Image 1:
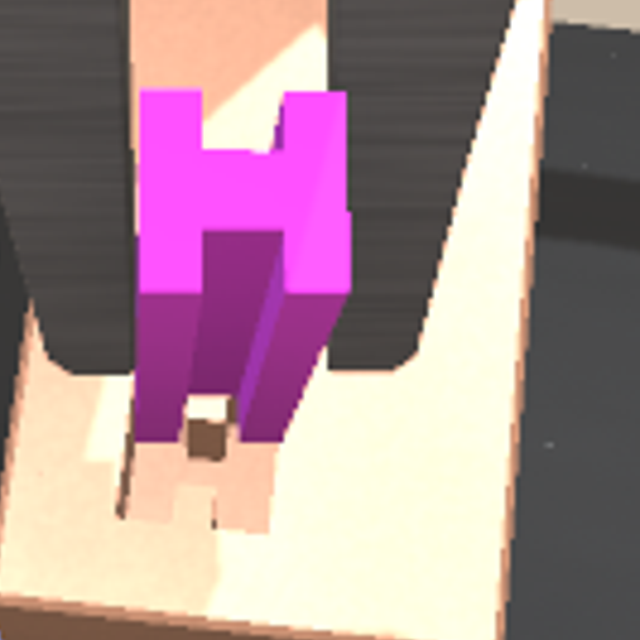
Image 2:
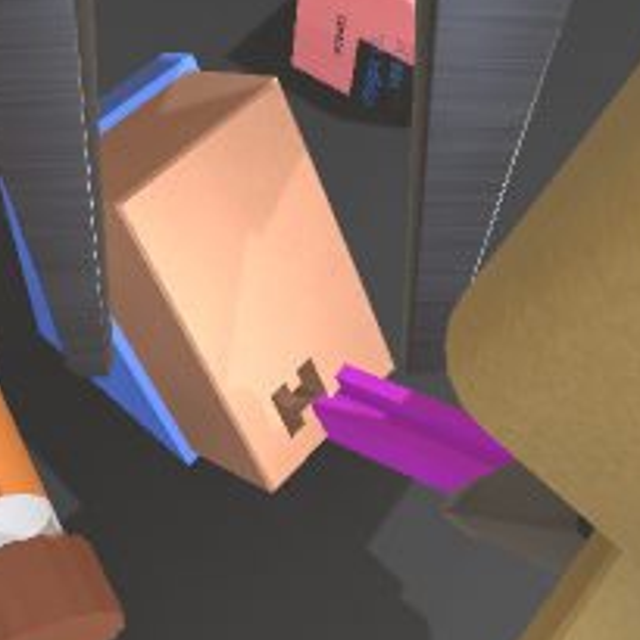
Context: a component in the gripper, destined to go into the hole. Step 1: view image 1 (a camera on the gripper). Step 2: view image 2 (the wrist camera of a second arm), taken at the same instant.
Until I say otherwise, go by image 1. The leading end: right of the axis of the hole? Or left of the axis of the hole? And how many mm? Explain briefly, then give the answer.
Leading end at (208, 369), hole at (200, 452)
Gap along the axis ≈ 9.6 mm
Pushed straight in, it lands at (209, 412)
Its miss has a component of 9.4 px right
Scale that way ≈ 15.17 px/mm
Offset = 9.4 / 15.17 = 0.6 mm
So: right, 0.6 mm
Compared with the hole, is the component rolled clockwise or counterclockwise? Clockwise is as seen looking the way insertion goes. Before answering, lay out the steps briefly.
Across its leading end, its midline runs from (135, 368) to (282, 369)
Matched to the hole, that would run from (136, 360) to (281, 378)
So it's rolled about 7° counterclockwise
So: counterclockwise
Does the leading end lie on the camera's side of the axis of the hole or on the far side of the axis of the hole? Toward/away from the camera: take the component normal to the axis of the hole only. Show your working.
Image 1: leading end at (208, 369), hole at (200, 452)
Image 2: leading end at (336, 401), hole at (301, 398)
Let g be the gap along the axis, d the offset away from image 1's camera, and s the offset to the right in image 1
s ≈ 0.6 mm
In image 1 it looks 5.2 mm out along the axis: 0.27 g + 0.96 d - 0.01 s = 5.2
In image 2 it looks 5.5 mm out along the axis: 0.73 g - 0.63 d + 0.27 s = 5.5
Solving: g = 9.7 mm, d = 2.7 mm
So: far side
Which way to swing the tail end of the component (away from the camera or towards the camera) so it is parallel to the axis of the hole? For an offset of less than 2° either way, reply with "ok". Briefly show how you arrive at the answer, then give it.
If it were straight, the component would be seen about 18° from end-on
It's seen about 11° from end-on
Its tail end leans 18 - 11 = 7° towards the camera, so its leading end points away from the camera
So: away
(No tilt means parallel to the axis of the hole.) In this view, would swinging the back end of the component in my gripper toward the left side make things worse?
No
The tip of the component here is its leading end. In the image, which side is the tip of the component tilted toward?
Left
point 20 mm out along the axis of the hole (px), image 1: (198, 359)
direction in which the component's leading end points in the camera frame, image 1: [-0.04, 0.21, 0.98]
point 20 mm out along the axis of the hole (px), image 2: (388, 434)
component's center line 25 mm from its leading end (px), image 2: (467, 457)
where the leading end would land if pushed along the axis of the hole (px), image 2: (296, 385)
